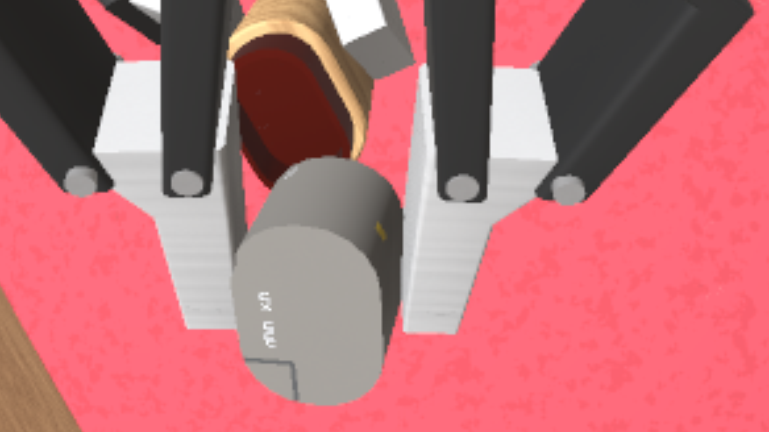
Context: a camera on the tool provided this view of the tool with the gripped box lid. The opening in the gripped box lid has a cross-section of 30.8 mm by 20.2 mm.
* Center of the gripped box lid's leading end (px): (338,244)
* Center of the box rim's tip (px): (283,125)
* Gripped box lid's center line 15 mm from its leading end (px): (320,289)
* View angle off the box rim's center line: 21°
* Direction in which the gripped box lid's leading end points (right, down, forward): [0.22, -0.64, 0.74]
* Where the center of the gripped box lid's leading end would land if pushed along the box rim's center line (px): (340,232)

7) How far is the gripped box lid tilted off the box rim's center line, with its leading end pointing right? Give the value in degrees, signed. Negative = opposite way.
7

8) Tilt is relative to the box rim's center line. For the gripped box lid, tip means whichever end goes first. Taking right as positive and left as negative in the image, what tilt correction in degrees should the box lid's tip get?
-7°

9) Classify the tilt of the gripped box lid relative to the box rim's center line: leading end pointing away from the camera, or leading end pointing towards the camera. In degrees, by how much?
Towards, 5°

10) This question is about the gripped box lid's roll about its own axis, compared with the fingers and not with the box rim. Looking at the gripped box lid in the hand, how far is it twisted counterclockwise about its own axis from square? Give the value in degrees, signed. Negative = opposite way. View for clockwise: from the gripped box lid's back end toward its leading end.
5

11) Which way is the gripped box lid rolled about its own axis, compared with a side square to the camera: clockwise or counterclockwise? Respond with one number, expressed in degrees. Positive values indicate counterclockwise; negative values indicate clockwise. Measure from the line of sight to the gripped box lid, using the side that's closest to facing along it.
22

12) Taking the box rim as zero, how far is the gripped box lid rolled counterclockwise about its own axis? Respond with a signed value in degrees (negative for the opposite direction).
-24

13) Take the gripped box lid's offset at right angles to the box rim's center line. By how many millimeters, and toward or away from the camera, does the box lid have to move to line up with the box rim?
18.0 mm toward the camera.

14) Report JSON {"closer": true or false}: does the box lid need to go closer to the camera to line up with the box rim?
{"closer": true}
